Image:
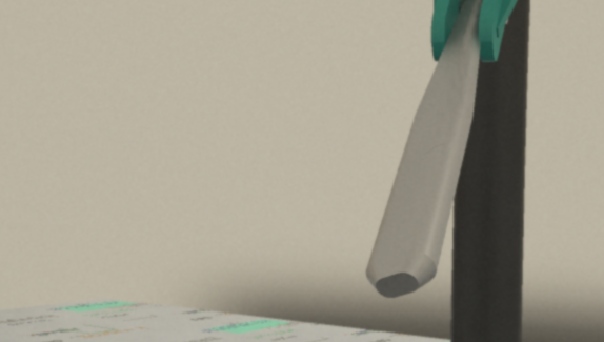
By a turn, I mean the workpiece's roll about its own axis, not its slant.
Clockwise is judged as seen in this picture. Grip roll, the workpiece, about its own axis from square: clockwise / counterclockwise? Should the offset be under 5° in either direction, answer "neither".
counterclockwise

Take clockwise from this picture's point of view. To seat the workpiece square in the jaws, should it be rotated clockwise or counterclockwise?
clockwise

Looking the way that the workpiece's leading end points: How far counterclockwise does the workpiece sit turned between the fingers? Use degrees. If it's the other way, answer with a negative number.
-24
